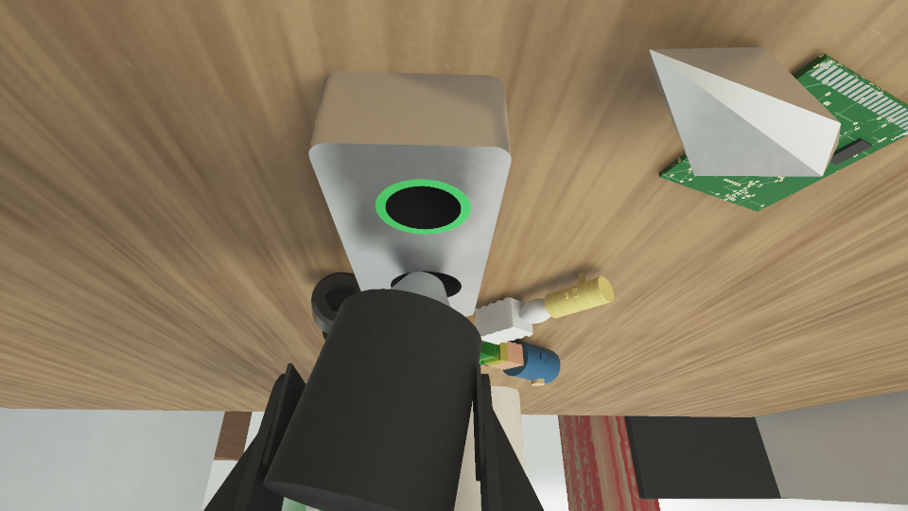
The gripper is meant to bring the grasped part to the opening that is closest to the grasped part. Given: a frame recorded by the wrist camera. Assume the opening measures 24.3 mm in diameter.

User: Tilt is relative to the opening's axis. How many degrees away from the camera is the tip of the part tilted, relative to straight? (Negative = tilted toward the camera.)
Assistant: 11°
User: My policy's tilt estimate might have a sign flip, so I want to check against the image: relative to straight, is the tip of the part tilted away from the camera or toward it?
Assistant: The tip is tilted away from the camera.
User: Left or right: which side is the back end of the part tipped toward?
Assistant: Left
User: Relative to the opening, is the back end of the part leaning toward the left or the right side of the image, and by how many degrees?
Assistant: Toward the left side, 12 degrees
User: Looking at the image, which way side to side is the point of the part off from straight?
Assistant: Right
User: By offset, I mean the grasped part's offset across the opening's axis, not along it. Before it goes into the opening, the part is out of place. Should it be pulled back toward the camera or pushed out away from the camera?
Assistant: Pushed out
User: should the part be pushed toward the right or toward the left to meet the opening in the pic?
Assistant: toward the right
